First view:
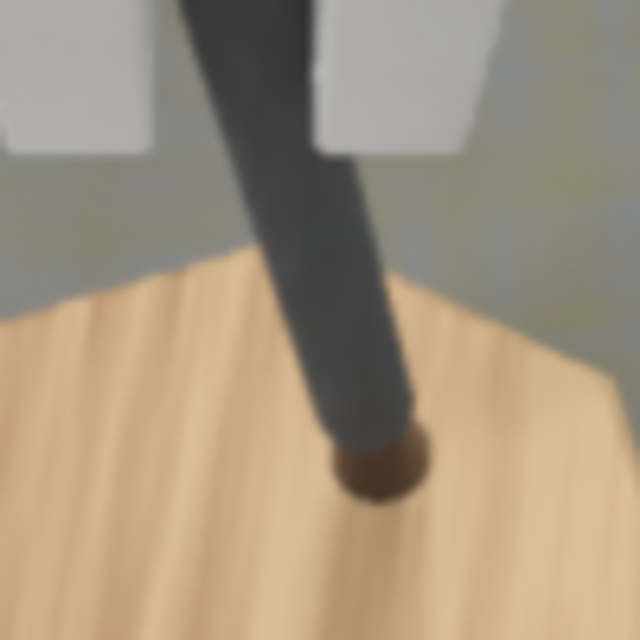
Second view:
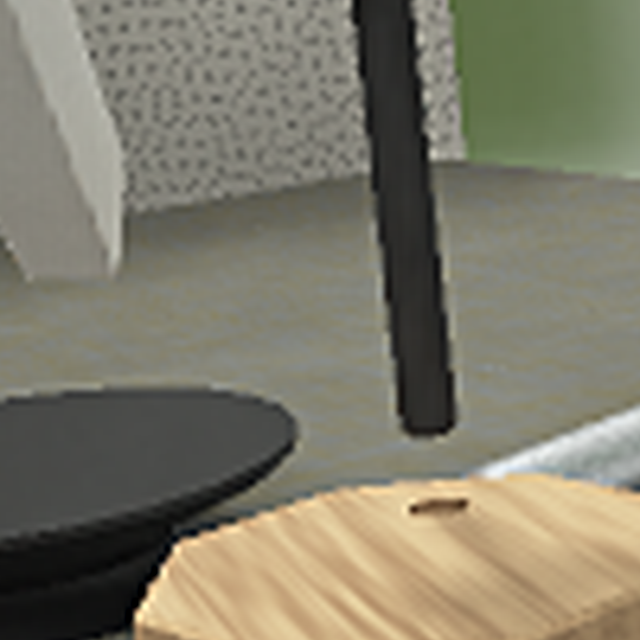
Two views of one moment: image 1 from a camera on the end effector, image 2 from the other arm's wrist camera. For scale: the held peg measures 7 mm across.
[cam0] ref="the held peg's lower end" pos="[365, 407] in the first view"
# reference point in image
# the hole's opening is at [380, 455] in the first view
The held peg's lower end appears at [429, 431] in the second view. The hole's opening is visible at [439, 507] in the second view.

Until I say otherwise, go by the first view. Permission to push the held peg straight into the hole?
Yes. It's lined up and straight, so slide it straight in.
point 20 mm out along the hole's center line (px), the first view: [349, 349]
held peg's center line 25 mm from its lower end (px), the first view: [322, 260]
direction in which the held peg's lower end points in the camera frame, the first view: [0.14, 0.36, 0.92]
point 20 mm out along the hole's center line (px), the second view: [421, 345]
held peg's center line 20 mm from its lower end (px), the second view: [411, 267]
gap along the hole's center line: 9.4 mm
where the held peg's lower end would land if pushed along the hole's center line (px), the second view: [438, 507]
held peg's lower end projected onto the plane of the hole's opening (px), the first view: [379, 455]
